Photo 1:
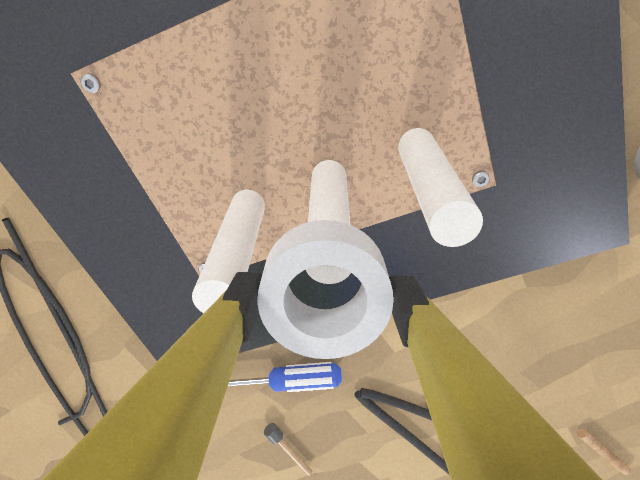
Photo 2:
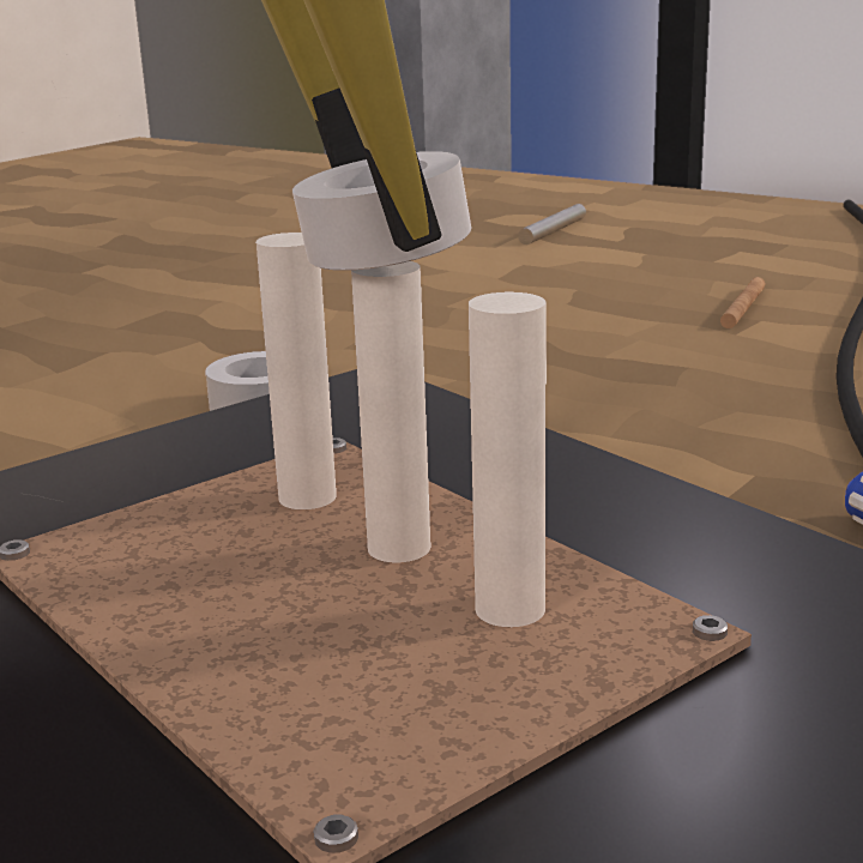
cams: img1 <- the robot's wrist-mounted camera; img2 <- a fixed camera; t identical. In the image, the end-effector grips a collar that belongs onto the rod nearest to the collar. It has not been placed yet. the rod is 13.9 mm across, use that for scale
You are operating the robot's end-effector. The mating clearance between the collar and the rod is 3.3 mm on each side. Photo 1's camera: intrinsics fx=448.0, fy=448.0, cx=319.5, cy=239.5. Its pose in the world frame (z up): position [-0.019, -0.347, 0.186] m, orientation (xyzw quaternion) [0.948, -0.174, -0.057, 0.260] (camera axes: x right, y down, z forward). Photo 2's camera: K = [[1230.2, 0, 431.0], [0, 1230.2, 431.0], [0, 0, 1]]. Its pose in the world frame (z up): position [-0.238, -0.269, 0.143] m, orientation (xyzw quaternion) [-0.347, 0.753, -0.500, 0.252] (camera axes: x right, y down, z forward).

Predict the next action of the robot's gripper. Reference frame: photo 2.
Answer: Tilt the collar's back end 8 degrees to the right, pivoting on its leading end. Then slide it straight on.
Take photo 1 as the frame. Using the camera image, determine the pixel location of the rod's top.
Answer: (329, 263)
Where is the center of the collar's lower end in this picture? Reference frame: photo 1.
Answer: (325, 276)
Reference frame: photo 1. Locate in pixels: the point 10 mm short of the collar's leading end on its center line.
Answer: (325, 294)
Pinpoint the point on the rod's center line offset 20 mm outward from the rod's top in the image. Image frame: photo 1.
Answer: (329, 309)
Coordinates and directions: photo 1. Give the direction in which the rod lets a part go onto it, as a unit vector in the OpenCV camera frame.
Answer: [0.02, -0.51, 0.86]
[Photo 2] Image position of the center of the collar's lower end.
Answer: (389, 243)
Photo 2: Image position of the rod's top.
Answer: (385, 267)
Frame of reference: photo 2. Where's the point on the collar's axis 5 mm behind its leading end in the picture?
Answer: (384, 219)
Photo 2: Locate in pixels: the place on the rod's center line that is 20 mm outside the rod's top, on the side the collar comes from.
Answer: (380, 167)
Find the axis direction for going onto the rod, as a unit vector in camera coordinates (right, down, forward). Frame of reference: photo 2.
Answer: [0.03, 0.93, 0.37]
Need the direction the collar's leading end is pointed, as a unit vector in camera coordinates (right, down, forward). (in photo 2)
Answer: [0.18, 0.90, 0.40]
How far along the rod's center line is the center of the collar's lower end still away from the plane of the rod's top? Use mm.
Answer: 5.1 mm
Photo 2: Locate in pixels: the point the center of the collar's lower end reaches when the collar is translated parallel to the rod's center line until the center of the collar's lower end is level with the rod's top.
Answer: (390, 268)
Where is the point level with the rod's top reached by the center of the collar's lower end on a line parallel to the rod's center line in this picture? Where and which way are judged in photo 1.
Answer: (325, 266)
